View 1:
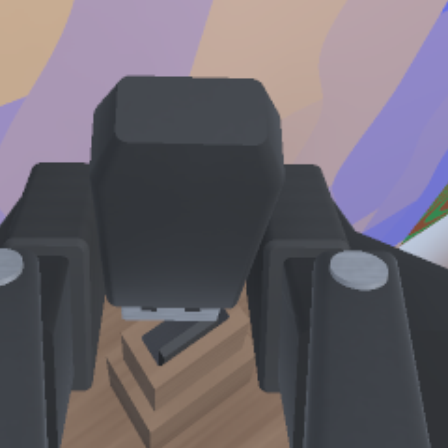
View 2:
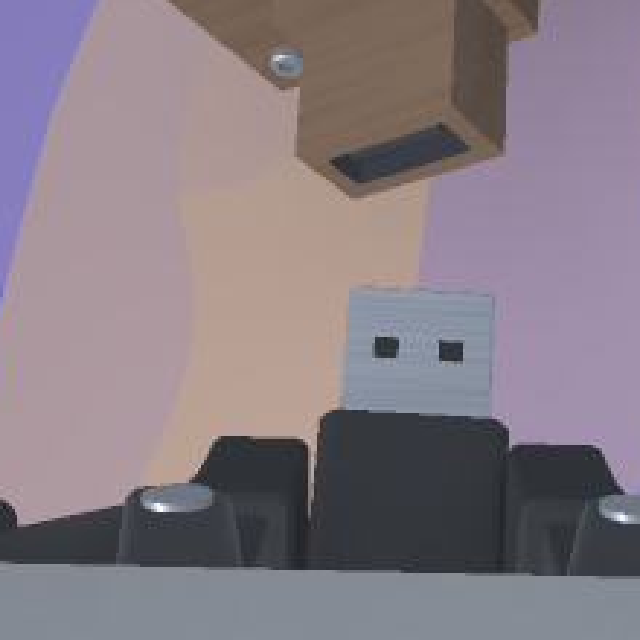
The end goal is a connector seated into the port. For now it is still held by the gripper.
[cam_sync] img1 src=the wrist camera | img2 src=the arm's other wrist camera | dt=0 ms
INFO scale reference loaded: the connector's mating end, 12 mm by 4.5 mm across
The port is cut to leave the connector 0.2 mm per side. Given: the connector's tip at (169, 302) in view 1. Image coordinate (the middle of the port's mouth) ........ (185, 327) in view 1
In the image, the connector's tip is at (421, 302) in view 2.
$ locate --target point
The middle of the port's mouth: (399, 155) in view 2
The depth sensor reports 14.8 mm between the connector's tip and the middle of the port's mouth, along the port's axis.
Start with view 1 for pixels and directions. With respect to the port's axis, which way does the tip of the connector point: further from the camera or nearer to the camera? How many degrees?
Further, 5 degrees
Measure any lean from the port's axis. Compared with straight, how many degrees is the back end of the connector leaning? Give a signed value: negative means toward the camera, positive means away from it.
-5°
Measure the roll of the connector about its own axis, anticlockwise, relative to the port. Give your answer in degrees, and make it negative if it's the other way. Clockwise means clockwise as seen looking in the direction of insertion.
-34
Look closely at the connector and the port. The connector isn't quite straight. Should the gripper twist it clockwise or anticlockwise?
anticlockwise
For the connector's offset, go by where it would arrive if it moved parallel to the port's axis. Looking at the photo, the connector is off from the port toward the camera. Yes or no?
Yes
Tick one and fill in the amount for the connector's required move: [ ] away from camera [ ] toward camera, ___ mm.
Away from camera, 1.8 mm
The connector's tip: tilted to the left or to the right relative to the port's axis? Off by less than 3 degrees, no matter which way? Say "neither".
neither
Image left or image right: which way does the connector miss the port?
Image left
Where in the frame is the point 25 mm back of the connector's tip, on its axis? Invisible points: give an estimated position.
(176, 238)
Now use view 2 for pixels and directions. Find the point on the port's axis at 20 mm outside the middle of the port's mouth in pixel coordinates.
(388, 365)
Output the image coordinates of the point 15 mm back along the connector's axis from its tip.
(411, 465)
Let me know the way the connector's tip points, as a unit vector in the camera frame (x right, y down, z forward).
[0.05, -0.93, 0.36]
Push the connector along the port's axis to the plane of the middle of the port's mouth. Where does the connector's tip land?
(428, 147)
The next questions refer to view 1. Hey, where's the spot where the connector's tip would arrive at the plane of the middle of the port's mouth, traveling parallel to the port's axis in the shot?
(167, 338)
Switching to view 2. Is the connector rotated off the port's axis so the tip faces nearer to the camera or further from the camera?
Further
